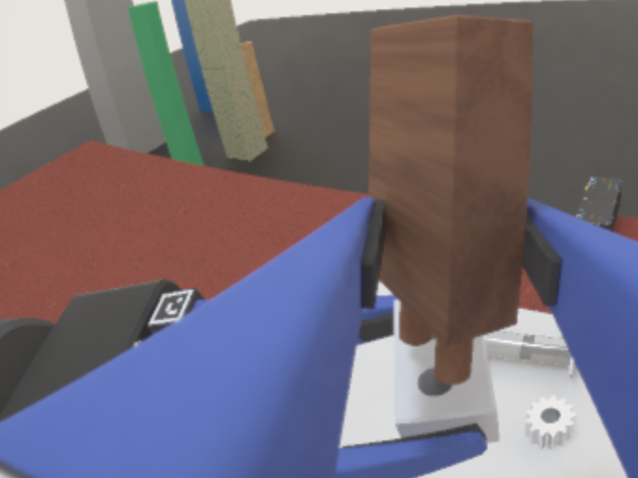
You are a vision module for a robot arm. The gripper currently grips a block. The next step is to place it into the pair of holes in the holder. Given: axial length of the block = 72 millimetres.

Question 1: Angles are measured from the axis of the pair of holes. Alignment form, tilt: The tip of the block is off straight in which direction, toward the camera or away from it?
The tip is off straight by 19° toward the camera.
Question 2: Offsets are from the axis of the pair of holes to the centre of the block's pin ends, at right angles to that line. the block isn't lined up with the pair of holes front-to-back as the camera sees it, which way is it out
forward, toward the camera
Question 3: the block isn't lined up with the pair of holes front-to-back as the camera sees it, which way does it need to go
back, away from the camera
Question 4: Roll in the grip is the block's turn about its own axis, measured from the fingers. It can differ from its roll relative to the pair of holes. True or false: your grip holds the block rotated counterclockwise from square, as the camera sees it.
True
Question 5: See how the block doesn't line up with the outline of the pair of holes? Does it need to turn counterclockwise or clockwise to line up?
clockwise
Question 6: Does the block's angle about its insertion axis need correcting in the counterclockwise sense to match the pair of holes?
No.
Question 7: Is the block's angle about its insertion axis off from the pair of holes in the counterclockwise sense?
Yes.
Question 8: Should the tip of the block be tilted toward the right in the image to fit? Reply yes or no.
yes
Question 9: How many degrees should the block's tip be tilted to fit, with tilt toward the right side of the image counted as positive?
13°
